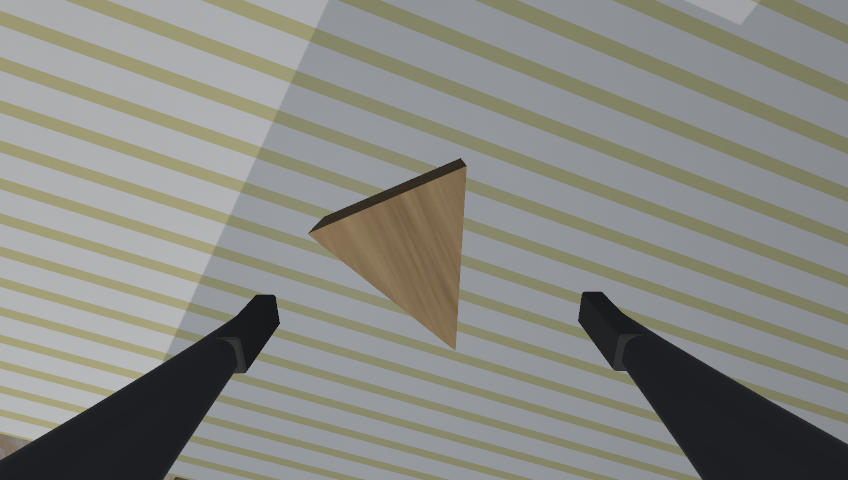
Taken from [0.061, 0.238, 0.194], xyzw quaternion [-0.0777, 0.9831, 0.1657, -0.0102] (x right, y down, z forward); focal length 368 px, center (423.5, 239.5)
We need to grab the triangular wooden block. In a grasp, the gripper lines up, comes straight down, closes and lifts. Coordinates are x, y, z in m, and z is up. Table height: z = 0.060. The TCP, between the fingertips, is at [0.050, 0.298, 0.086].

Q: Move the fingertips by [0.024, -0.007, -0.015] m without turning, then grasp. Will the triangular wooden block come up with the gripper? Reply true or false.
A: true

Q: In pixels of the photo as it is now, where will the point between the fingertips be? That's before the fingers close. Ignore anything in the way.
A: [366, 261]

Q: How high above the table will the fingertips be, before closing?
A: 0.011 m

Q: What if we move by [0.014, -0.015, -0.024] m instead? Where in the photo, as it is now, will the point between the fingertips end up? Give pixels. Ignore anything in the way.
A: [398, 235]
